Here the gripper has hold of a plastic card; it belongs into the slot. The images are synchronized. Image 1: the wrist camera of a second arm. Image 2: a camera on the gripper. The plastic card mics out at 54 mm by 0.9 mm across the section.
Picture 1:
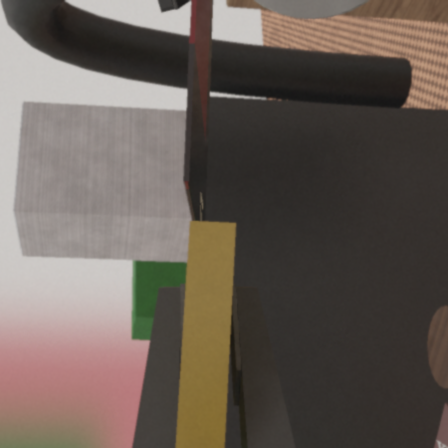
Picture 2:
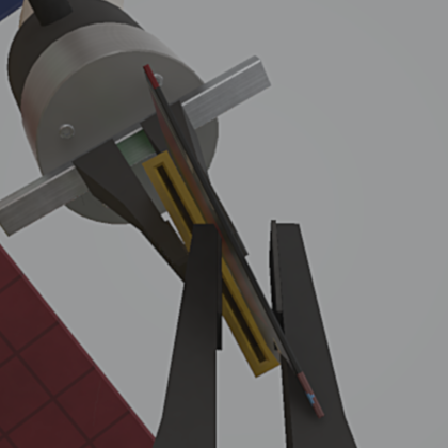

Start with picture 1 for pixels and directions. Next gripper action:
Move the plastic card 4 mm right and 3 mm away from the camera. Then slide it straight in.
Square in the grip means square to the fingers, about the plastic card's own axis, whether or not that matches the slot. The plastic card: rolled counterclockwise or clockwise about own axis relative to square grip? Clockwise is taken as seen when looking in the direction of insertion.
Counterclockwise
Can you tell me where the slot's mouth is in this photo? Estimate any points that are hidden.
(213, 261)
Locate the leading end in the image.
(195, 228)
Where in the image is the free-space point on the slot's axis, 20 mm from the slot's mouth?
(219, 162)
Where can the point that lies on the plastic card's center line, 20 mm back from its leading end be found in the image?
(199, 129)
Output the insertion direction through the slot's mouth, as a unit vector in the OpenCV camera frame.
[-0.06, 0.98, -0.18]
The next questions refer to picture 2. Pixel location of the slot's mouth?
(210, 263)
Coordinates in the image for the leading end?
(217, 243)
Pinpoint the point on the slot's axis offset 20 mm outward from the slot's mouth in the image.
(210, 264)
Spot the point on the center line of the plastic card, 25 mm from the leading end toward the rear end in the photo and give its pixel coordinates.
(220, 242)
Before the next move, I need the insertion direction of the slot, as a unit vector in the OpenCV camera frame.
[-0.01, 0.05, 1.00]
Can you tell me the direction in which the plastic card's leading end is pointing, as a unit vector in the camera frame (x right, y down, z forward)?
[-0.04, 0.05, 1.00]
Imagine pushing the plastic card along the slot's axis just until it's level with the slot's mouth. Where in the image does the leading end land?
(217, 243)
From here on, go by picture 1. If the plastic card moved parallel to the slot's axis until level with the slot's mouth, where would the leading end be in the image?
(193, 256)
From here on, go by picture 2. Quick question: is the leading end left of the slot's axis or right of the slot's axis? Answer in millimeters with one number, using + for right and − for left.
2
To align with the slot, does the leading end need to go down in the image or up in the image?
Down
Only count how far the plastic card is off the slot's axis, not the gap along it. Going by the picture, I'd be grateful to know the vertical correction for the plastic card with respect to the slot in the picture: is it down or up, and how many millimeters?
Down, 5 mm
